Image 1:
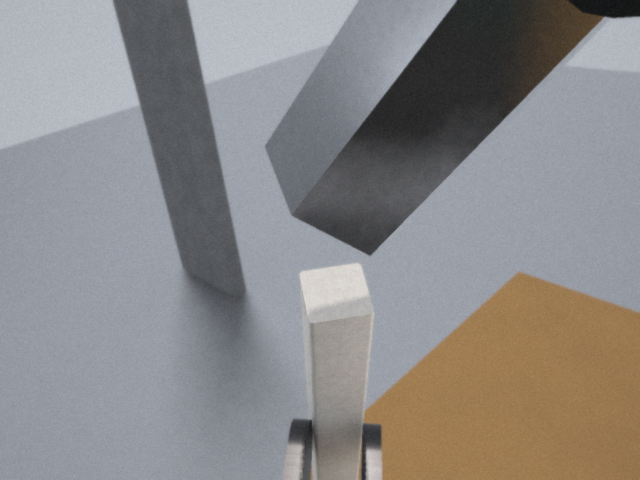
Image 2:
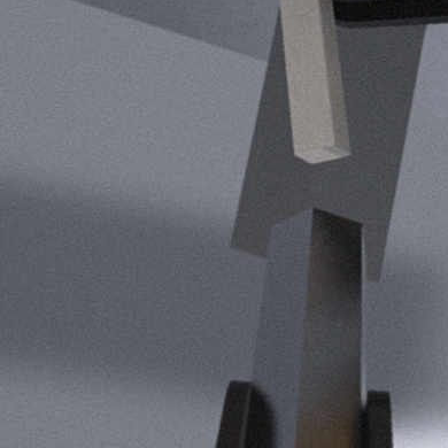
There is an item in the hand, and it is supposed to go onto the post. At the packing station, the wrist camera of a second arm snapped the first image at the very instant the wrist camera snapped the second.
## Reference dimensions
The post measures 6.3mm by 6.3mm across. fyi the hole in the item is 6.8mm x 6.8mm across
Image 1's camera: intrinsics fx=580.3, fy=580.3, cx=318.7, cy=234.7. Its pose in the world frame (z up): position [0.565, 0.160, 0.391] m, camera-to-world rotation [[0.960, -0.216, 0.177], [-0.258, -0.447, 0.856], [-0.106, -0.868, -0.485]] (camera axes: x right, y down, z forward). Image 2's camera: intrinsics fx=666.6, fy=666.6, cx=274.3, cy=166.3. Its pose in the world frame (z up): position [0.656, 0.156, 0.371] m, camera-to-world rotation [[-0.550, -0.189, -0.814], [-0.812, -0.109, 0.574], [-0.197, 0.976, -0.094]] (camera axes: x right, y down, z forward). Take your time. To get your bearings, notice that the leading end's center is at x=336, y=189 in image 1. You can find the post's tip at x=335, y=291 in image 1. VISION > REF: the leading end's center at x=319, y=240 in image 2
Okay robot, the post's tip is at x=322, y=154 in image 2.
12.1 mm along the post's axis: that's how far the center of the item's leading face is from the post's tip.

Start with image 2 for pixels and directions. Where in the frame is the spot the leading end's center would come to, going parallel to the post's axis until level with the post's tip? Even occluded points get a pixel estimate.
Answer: x=310, y=156
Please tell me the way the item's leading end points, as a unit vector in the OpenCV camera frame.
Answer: [0.10, -0.70, 0.71]
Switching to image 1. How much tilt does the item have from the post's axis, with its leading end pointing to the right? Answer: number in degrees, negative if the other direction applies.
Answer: -31.0
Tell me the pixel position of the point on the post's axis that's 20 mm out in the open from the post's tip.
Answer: x=337, y=126
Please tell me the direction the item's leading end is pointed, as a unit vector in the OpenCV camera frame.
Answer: [-0.50, 0.59, 0.63]
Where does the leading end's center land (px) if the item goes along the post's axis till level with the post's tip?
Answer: x=336, y=277
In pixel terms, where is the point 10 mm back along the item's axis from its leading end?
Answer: x=407, y=101
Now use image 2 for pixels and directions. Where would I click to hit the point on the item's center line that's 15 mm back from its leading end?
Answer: x=313, y=335
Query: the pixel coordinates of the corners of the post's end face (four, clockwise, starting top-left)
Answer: x=293, y=154, x=334, y=144, x=351, y=155, x=311, y=164
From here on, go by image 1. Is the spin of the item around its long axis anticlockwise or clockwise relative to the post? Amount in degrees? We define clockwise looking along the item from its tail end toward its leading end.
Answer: 18.1° clockwise
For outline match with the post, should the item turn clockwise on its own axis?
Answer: No
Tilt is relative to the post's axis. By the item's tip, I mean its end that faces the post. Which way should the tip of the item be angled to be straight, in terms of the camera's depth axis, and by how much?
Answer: Away from the camera, 2.1°
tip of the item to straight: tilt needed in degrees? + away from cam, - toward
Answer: +2.1°
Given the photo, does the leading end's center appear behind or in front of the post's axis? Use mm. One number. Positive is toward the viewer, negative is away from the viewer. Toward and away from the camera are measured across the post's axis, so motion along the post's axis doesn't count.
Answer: -1.8
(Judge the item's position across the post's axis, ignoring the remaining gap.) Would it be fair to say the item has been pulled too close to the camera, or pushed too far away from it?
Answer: pushed
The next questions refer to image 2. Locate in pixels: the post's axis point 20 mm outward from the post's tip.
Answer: x=338, y=296
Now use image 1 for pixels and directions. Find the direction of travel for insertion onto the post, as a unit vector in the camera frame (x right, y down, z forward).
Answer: [0.01, 0.67, 0.74]
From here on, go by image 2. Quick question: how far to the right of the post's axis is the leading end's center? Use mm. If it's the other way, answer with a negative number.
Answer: -1.8
